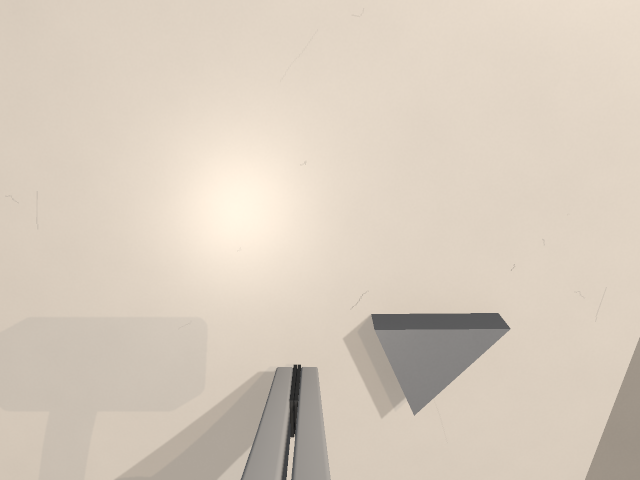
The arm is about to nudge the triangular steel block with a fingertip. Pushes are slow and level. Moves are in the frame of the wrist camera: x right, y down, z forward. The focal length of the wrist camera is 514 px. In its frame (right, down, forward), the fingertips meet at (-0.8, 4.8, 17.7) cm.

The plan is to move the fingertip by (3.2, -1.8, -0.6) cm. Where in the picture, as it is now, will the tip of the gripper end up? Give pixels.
(391, 330)

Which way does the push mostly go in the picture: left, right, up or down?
right

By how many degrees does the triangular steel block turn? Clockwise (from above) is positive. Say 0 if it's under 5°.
29

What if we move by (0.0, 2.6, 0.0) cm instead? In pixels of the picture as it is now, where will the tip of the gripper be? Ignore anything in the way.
(299, 457)

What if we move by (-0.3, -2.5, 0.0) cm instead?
(287, 307)
